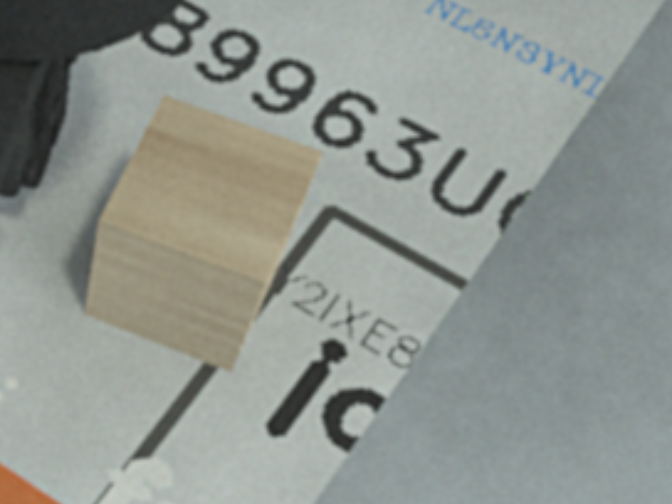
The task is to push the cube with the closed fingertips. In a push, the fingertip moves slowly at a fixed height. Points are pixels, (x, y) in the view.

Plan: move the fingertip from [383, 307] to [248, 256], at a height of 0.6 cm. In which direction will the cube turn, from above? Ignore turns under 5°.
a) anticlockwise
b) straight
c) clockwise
a
